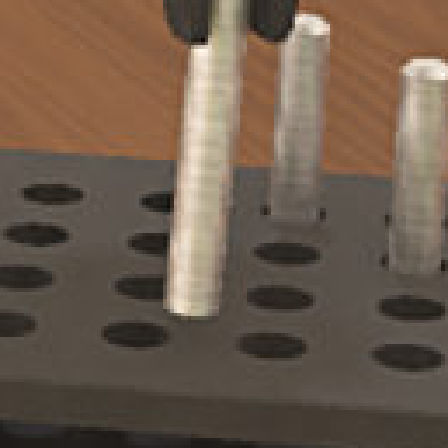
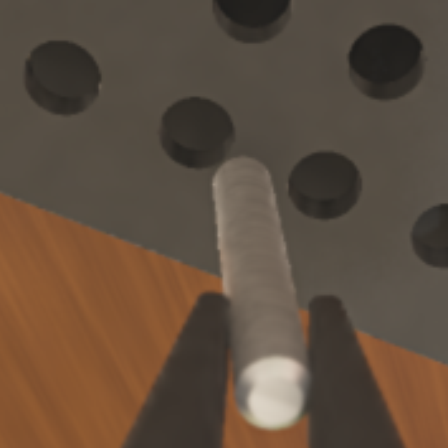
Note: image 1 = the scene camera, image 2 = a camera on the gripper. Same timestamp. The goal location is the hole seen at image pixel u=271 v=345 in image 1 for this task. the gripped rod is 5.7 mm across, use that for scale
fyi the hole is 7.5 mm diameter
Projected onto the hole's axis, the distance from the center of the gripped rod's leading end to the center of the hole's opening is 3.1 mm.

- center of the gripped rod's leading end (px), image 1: (190, 316)
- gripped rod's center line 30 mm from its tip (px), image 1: (219, 28)
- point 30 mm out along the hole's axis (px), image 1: (287, 65)
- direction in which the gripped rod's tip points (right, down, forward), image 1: [-0.08, 0.98, 0.19]
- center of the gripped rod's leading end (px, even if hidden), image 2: (241, 181)
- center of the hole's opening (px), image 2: (324, 186)
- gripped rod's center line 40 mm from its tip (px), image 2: (273, 381)
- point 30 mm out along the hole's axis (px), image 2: (335, 345)
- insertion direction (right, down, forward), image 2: [0.01, -0.56, 0.83]
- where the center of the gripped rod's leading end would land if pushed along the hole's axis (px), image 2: (242, 168)
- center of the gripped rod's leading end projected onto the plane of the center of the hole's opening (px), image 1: (188, 344)
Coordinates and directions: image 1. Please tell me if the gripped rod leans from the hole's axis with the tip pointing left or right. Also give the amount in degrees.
left, 3 deg
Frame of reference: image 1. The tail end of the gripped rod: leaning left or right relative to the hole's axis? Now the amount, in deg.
right, 3 deg
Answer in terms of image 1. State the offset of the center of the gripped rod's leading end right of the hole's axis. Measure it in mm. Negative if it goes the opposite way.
-8.4
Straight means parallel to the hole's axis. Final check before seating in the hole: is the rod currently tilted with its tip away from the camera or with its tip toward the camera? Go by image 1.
It is tilted with its tip 6° toward the camera.
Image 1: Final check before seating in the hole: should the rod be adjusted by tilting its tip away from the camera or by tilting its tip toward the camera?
It should be adjusted by tilting its tip 6° away from the camera.
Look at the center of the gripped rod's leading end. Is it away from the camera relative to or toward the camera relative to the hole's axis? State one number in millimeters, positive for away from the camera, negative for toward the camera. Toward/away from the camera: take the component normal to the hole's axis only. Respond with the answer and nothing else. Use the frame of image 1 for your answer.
-1.1
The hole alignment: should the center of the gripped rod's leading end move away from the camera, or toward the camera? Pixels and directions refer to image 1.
away
